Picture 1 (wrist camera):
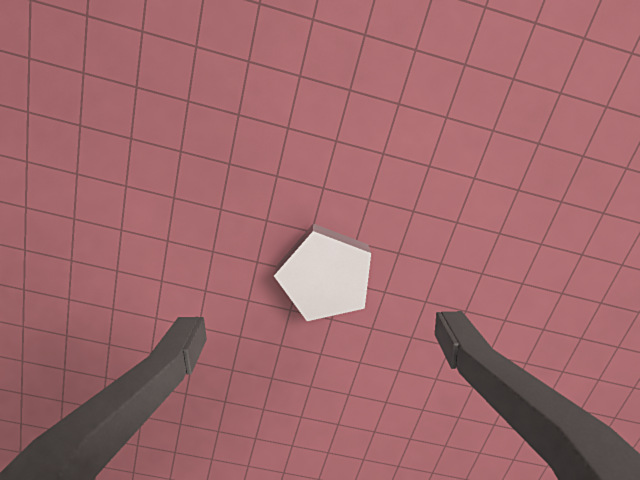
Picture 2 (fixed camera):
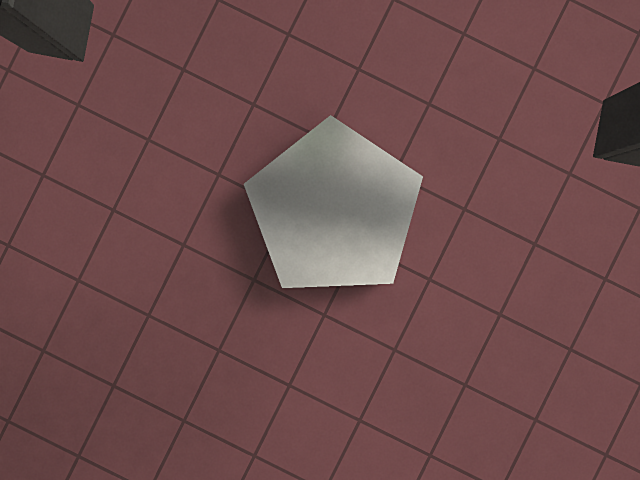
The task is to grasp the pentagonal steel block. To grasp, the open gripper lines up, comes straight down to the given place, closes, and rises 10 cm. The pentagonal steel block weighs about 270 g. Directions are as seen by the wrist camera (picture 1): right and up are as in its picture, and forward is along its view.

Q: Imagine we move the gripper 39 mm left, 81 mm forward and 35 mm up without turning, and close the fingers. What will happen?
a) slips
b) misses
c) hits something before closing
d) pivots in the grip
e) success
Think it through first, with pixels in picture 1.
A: Open fingertips: [178, 239] and [332, 236]
Their height above the table: 7 mm
Way in: a finger hits the pentagonal steel block at [333, 248].
Answer: c

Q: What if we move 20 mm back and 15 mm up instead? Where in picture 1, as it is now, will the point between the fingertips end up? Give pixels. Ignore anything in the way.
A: [320, 294]

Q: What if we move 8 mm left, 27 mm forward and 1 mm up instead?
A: [302, 311]

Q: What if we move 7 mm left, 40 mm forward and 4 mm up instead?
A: [306, 301]

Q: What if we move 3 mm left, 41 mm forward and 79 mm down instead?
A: [314, 466]

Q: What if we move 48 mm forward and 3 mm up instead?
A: [320, 300]

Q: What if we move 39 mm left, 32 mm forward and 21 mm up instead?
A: [239, 267]

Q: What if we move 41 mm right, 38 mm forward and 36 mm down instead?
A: [402, 382]
